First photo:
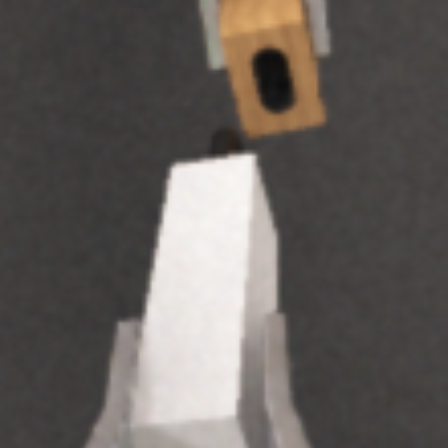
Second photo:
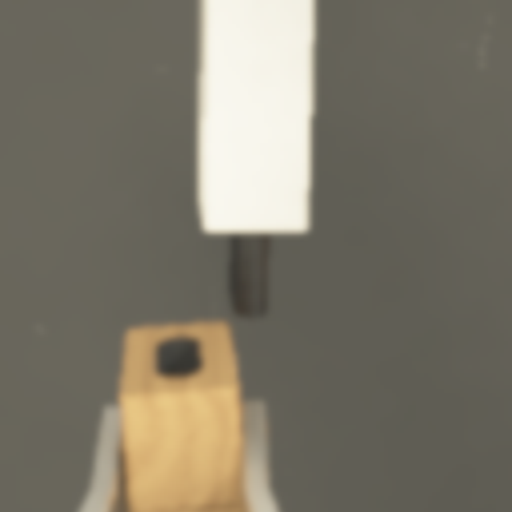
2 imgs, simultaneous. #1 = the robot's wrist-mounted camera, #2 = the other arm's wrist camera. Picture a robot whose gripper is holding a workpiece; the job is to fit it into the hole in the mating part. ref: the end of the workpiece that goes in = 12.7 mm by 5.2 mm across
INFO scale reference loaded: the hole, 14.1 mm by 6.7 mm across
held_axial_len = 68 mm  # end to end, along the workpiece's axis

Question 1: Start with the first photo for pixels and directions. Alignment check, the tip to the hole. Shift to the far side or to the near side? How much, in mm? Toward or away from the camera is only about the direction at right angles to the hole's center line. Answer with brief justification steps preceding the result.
The first photo: tip at (231, 154), hole at (273, 80)
The second photo: tip at (247, 303), hole at (178, 356)
Let g be the gap along the axis, d the offset away from the first photo's camera, and s the offset to the right in the first photo
s ≈ -8.6 mm
In the first photo it looks 12.6 mm out along the axis: 0.52 g + 0.85 d + 0.04 s = 12.6
In the second photo it looks 6.9 mm out along the axis: 0.91 g + 0.4 d + 0.07 s = 6.9
Solving: g = 2.1 mm, d = 13.9 mm
Final answer: Near side, 13.9 mm
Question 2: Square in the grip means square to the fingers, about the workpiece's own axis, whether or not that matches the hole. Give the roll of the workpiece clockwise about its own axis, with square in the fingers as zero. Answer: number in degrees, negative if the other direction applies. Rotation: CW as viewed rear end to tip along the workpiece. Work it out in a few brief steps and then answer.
Across its tip, its midline runs from (217, 156) to (244, 152)
Square in the fingers, that would run from (217, 154) to (244, 154)
So it's rolled about 9° counterclockwise
Final answer: -9
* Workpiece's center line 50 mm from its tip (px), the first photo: (209, 365)
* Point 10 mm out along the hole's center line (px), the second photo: (173, 287)
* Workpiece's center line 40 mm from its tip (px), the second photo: (252, 41)
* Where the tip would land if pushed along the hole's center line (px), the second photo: (248, 316)
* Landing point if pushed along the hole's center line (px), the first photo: (230, 148)
